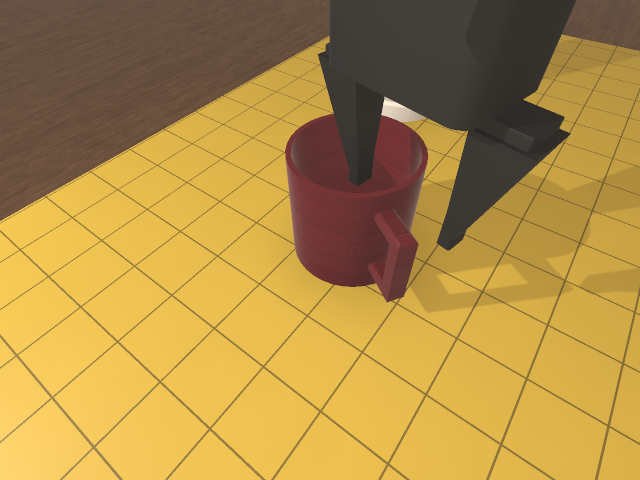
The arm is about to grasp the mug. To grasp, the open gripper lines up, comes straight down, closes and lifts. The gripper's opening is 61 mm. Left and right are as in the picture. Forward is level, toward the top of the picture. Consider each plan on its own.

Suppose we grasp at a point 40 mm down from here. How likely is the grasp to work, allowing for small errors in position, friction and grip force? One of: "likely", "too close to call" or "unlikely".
likely

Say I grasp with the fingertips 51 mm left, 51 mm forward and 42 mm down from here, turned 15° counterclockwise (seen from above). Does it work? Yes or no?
Yes

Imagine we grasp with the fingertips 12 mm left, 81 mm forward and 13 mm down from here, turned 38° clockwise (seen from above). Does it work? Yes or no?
Yes

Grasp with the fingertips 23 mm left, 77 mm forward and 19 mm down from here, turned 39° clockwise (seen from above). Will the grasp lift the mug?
Yes.

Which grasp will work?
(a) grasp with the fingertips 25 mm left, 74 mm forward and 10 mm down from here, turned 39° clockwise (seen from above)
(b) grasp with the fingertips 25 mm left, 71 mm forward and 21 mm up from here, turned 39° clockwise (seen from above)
(a)

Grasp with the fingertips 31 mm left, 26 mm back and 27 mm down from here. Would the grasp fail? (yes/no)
yes

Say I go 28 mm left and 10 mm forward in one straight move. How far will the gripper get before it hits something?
About 15 mm

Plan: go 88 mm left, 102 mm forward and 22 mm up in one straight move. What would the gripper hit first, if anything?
The mug

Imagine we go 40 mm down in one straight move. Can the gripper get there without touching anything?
Yes
